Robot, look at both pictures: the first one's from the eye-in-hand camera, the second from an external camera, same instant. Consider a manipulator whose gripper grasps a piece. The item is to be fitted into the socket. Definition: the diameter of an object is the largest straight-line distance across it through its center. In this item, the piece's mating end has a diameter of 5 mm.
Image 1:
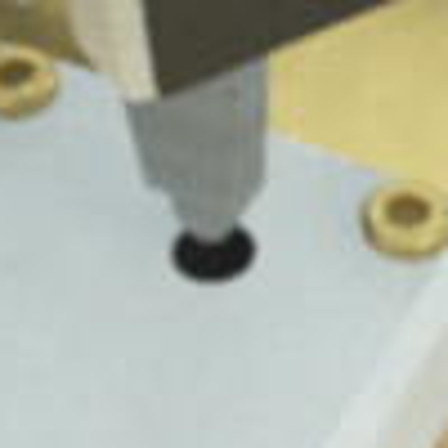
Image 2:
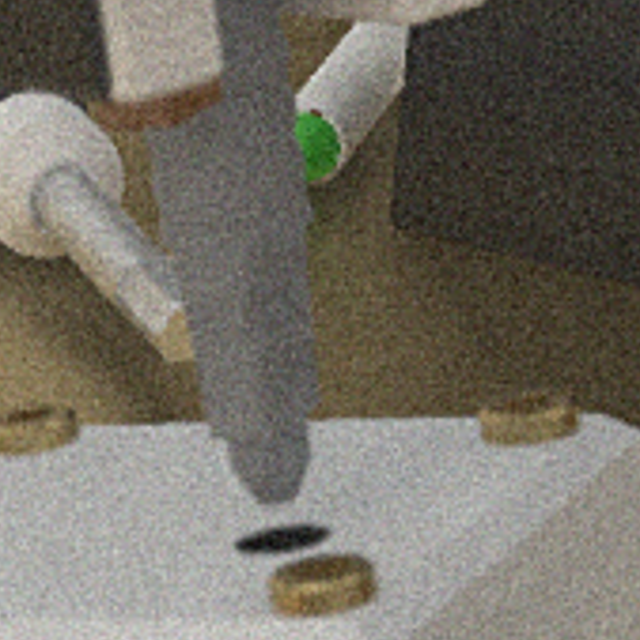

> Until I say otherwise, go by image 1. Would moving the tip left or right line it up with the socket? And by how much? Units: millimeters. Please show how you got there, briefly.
Tip at [211, 227], socket at [213, 250]
Gap along the axis ≈ 2.6 mm
Pushed straight in, it lands at [214, 250]
Its miss has a component of 1.0 px right
Scale that way ≈ 14.35 px/mm
Offset = 1.0 / 14.35 = 0.1 mm
So: 0.1 mm left
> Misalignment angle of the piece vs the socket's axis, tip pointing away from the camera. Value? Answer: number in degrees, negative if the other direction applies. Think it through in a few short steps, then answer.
Tip at [211, 227]
10 mm back along its center line: [199, 131]
If it were straight, that would be at [199, 131]
The difference has a component of 0.0 px toward the camera
At about 11.08 px/mm, that's 0.0 / 11.08 = 0.0 mm
Its rear end leans asin(0.0 / 10) = 0° that way
So: 0
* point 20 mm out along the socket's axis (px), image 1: [187, 52]
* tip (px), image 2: [277, 500]
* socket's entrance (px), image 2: [282, 539]
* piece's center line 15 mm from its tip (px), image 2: [242, 265]
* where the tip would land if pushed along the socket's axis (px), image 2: [283, 539]
